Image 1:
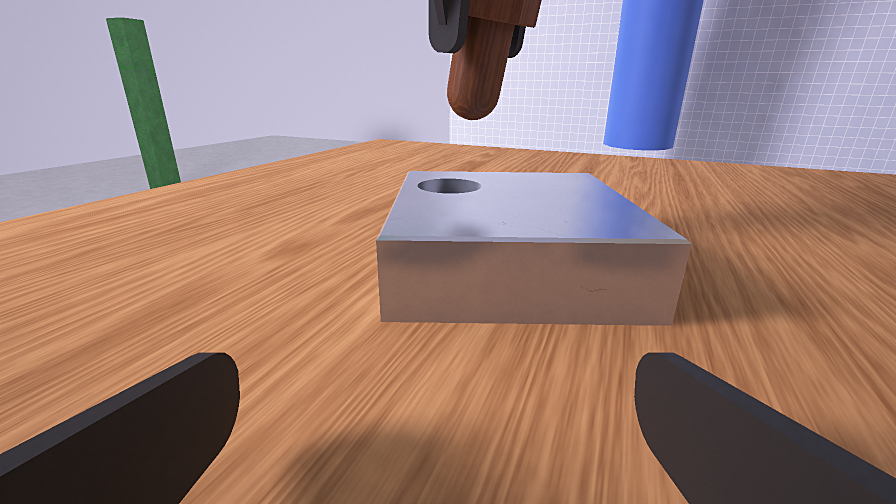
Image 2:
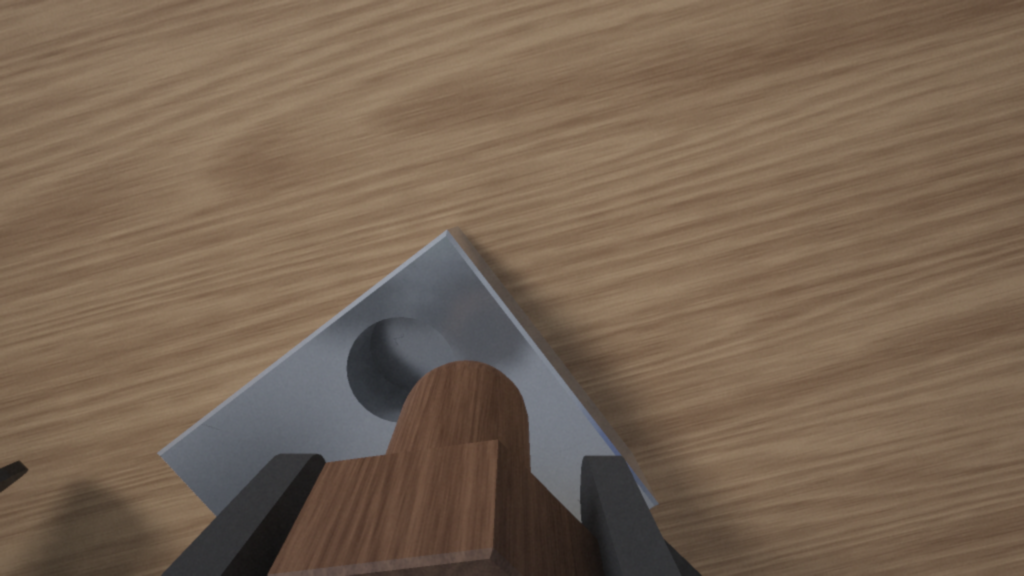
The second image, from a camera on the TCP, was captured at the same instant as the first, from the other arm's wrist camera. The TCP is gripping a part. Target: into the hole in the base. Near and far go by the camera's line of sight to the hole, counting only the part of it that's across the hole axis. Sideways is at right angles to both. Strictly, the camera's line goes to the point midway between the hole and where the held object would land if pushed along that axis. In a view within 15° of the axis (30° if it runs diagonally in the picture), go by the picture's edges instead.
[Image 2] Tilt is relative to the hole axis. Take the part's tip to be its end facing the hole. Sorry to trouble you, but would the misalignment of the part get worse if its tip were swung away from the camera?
No
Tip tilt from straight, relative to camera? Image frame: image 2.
11.0° toward the camera.
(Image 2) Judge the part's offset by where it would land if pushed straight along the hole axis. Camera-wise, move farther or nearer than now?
Farther
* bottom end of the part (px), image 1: (468, 118)
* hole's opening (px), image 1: (449, 185)
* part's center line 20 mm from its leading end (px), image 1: (478, 63)
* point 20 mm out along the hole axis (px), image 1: (450, 130)
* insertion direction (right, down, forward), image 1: [-0.01, 0.93, 0.38]
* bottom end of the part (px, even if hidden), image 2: (470, 390)
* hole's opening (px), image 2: (401, 370)
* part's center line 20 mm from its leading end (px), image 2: (458, 469)
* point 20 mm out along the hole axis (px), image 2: (378, 405)
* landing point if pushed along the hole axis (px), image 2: (477, 353)
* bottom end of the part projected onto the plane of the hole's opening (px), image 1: (466, 176)
